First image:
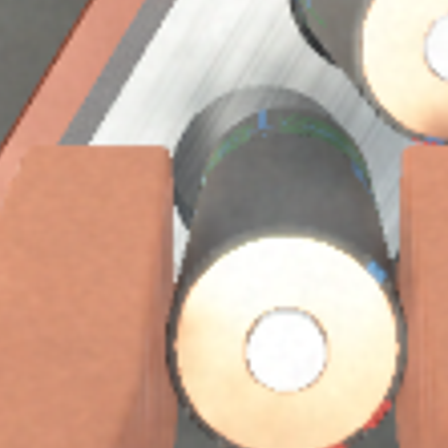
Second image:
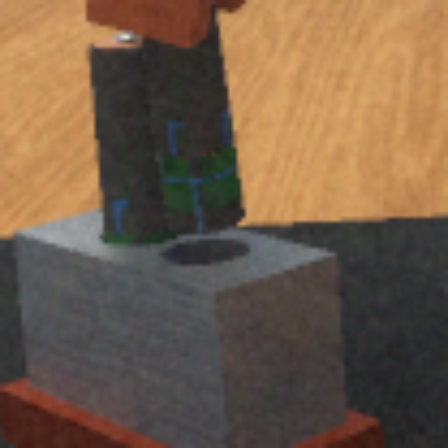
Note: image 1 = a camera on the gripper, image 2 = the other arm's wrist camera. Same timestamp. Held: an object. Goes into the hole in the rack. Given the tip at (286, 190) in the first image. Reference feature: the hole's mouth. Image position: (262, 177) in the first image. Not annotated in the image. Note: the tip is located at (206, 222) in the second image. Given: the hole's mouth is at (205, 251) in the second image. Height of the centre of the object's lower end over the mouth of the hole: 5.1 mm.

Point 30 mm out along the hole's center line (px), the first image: (296, 264)
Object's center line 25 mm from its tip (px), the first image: (286, 254)
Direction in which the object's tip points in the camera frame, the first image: [0.00, -0.06, 1.00]
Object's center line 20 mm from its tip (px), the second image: (191, 117)
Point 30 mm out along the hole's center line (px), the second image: (193, 89)
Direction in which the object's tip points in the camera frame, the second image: [0.13, 0.97, 0.22]
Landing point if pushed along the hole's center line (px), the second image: (209, 249)
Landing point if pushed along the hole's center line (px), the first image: (281, 177)
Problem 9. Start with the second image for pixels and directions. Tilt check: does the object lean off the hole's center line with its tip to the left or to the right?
Right
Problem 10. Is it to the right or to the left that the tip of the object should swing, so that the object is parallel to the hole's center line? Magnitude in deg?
4° left
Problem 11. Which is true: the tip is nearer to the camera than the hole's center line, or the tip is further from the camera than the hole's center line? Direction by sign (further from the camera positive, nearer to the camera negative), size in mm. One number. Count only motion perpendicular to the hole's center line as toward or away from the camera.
1.5
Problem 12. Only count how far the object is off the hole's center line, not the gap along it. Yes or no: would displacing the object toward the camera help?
Yes
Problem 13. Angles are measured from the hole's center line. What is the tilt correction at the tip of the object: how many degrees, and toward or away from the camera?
4° toward the camera
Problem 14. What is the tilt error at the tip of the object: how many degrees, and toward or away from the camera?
4° away from the camera
